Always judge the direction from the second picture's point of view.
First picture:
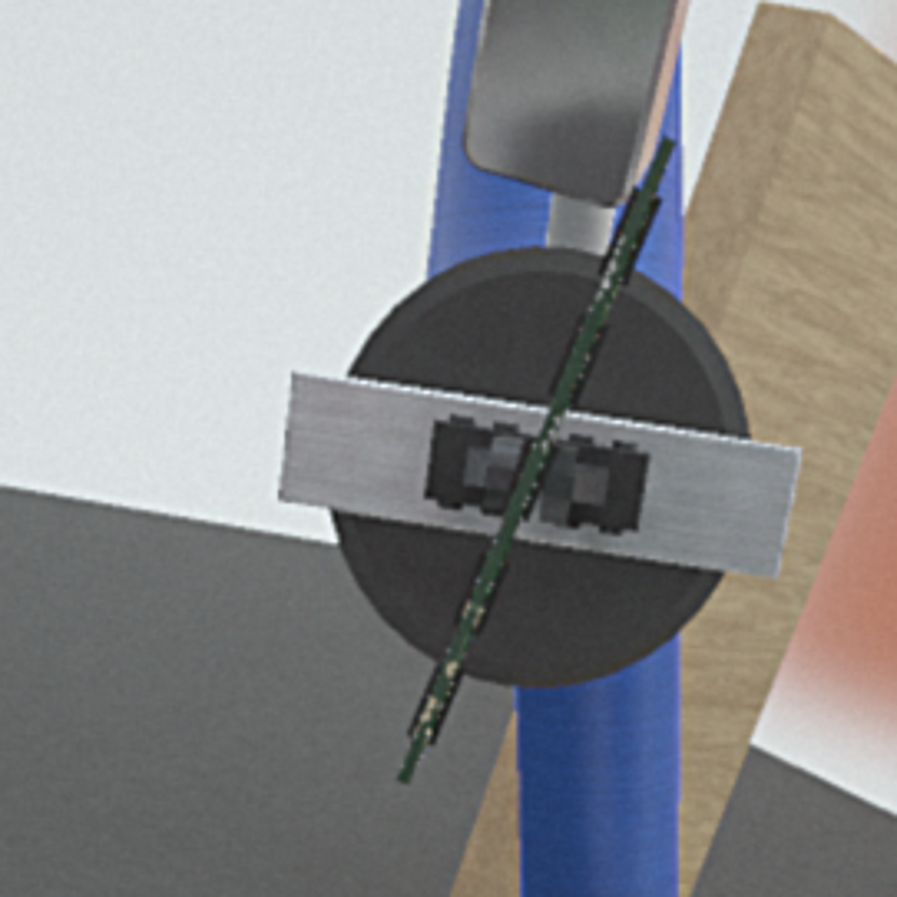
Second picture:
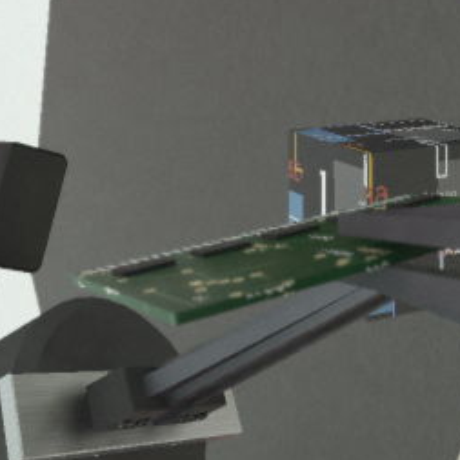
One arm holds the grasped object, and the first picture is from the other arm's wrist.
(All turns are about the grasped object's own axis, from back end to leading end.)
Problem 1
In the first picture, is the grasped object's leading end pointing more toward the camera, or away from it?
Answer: Toward

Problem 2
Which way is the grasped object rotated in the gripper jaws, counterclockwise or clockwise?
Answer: Counterclockwise
